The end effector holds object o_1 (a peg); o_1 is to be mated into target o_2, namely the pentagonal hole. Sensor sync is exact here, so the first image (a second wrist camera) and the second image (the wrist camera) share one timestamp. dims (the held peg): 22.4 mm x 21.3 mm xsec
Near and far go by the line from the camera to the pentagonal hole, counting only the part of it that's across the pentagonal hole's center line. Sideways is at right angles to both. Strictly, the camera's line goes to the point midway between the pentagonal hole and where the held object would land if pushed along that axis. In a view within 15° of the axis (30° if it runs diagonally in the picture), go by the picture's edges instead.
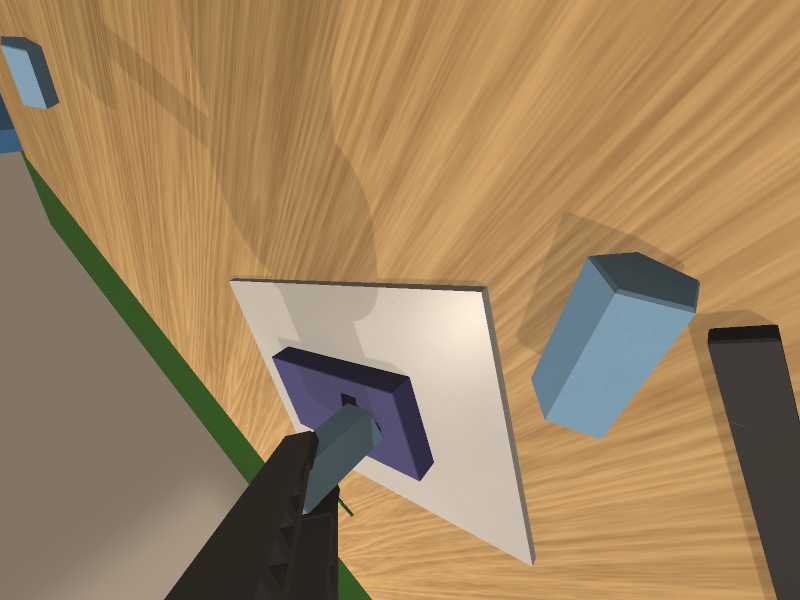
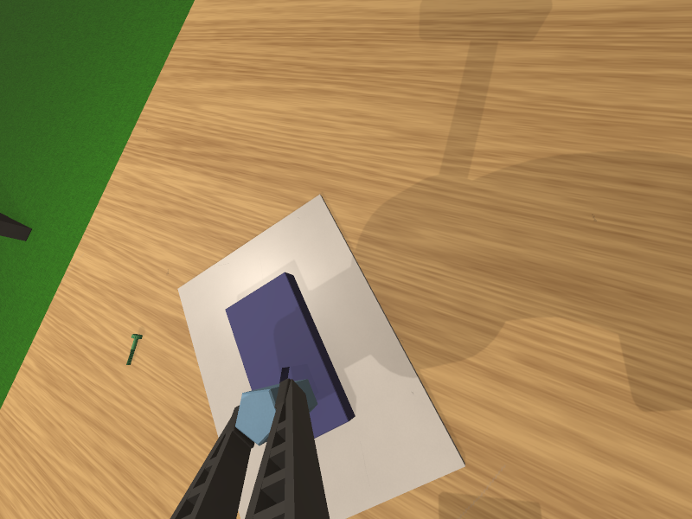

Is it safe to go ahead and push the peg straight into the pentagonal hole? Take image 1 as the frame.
No. Move the peg 4.2 mm toward the top of the picture and 5.0 mm to the far side. Then push it straight in.
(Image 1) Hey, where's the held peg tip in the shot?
[364, 423]
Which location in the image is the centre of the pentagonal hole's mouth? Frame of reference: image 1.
[359, 415]
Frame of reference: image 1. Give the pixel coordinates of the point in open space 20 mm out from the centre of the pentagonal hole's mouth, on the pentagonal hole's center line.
[327, 445]
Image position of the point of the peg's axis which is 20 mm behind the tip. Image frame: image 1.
[331, 453]
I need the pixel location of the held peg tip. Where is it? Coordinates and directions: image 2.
[298, 398]
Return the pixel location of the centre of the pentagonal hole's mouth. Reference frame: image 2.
[296, 386]
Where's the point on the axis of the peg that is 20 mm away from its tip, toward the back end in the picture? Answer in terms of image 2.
[281, 405]
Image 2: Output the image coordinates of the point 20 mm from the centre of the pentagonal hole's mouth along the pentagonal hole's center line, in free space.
[278, 392]
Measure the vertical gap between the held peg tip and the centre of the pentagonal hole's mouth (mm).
2.9
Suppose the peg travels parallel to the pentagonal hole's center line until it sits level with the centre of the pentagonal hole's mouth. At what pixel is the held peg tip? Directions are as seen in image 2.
[301, 397]
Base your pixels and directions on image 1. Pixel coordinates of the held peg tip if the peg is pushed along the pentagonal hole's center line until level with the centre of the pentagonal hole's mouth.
[368, 419]
